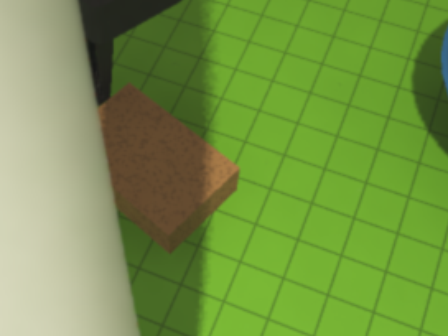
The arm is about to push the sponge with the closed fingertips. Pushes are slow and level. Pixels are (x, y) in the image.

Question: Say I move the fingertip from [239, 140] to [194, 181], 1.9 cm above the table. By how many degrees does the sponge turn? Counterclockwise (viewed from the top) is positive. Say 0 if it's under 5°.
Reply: -24
